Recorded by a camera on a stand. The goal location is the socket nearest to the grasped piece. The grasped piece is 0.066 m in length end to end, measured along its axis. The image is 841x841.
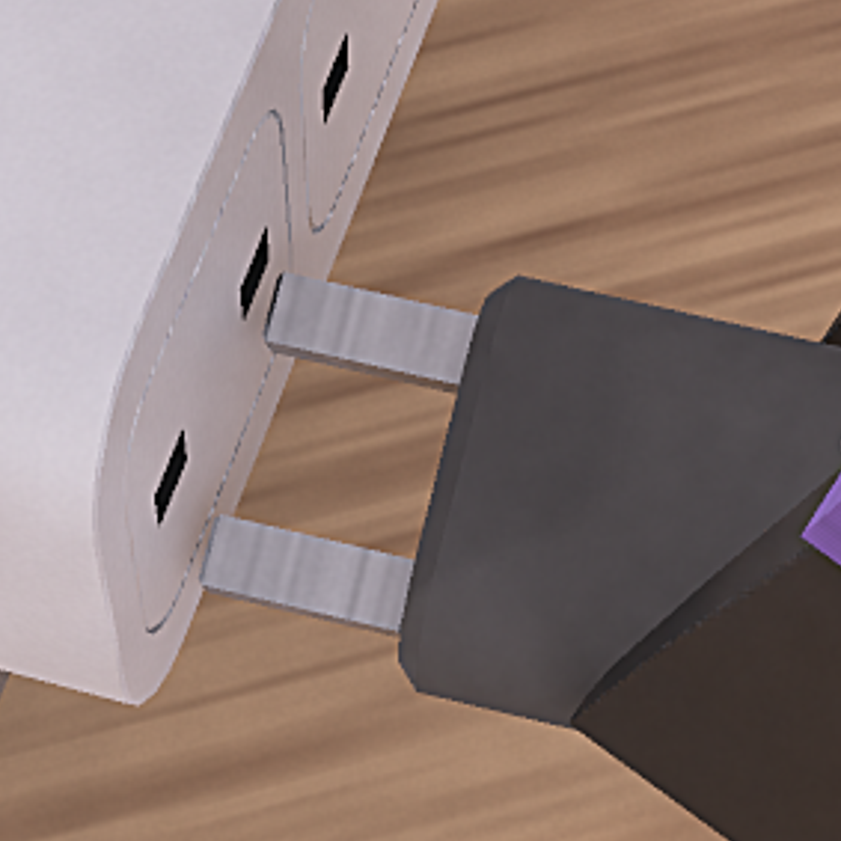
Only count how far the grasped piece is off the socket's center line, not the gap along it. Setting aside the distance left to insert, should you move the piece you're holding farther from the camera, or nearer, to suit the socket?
Nearer
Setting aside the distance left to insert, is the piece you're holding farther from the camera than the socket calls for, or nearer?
Farther
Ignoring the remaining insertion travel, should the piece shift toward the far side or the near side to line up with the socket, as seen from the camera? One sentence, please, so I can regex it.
It should shift toward the near side.
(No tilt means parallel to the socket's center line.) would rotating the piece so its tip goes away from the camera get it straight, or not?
yes
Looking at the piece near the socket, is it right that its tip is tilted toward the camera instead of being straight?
Yes
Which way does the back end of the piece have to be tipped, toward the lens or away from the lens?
Toward the lens
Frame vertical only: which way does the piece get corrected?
Toward the top
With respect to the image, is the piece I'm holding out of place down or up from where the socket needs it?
down
